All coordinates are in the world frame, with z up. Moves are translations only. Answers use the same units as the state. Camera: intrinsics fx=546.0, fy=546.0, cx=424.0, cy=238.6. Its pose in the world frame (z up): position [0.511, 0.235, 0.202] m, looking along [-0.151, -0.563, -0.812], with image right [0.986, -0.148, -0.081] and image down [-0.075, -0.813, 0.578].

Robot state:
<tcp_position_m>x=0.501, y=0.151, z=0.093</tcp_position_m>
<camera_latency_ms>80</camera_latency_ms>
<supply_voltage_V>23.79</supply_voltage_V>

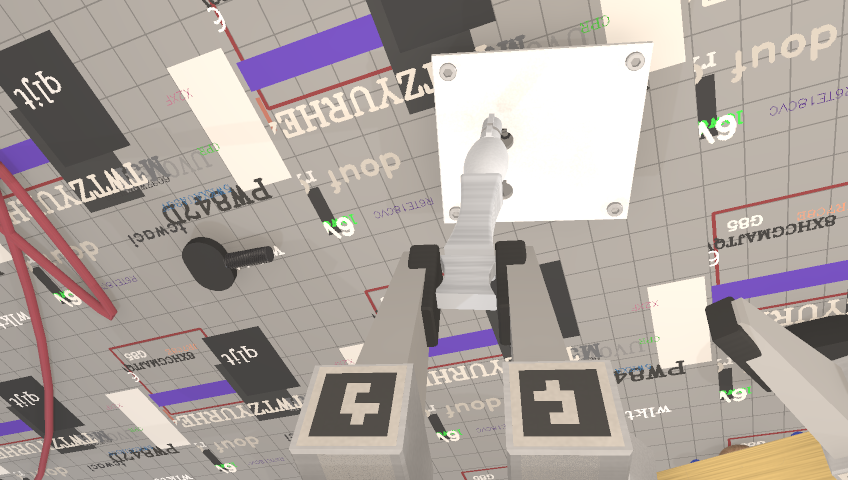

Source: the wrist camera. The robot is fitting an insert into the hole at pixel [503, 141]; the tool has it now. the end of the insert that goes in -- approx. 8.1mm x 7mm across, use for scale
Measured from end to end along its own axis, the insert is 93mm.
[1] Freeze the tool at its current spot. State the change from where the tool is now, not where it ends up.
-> x=0.000, y=0.000, z=0.000
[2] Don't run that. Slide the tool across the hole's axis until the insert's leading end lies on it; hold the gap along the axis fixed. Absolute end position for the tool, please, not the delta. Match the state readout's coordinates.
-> x=0.504, y=0.142, z=0.093
